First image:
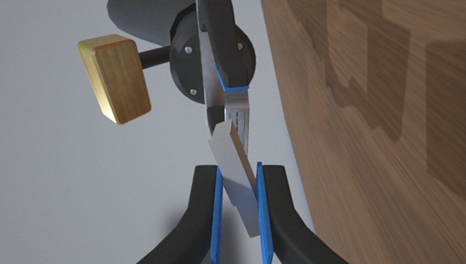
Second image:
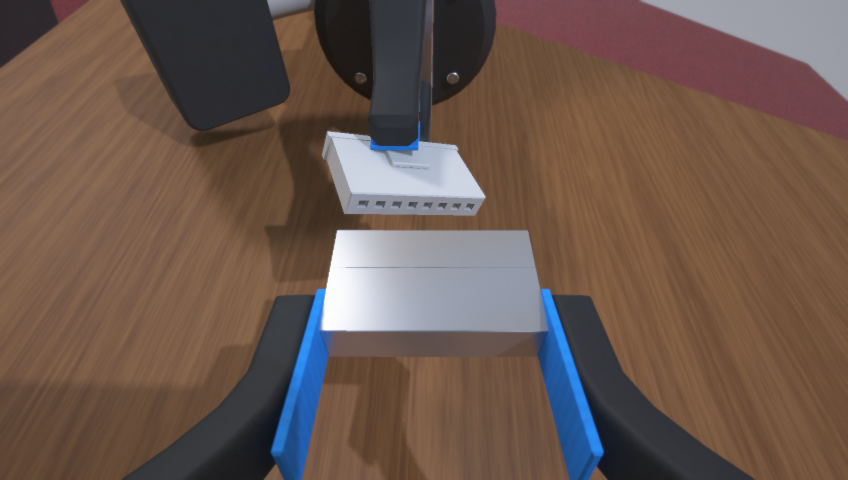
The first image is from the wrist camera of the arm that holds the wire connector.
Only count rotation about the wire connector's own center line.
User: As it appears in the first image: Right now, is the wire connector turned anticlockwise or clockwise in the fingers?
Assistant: anticlockwise
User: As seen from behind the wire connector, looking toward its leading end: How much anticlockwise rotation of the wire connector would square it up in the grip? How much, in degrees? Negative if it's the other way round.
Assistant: -21
